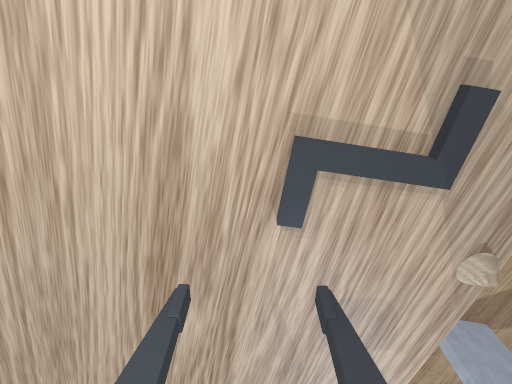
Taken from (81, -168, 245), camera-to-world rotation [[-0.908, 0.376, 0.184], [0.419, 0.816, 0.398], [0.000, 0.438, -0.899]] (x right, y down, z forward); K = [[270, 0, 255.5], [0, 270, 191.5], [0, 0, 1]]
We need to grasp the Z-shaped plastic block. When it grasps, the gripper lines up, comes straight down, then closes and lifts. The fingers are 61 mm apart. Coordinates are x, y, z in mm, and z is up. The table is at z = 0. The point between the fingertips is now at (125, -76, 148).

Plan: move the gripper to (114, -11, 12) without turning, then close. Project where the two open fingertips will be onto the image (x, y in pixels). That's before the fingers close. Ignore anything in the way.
(260, 229) and (320, 229)

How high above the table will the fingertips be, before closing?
12 mm

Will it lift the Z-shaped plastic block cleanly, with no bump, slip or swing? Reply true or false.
false

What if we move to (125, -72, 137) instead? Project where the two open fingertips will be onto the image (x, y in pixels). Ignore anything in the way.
(198, 280) and (313, 281)

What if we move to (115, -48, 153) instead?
(234, 330) and (355, 331)

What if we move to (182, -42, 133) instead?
(145, 337) and (242, 338)

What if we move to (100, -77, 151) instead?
(235, 278) and (368, 279)
